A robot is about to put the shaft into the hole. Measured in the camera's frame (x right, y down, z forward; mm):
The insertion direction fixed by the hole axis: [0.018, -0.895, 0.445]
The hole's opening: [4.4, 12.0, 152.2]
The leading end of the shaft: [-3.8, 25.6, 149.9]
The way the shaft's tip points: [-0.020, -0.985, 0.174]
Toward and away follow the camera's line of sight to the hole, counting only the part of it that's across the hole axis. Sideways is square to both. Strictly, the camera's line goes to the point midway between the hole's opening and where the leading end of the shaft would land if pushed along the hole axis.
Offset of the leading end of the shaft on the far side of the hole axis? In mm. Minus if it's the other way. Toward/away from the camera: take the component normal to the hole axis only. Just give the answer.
4.1
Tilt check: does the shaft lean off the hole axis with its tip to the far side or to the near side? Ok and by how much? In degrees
16° to the near side
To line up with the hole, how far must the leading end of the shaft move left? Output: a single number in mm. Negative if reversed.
-7.9
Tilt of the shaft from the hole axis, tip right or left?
Left
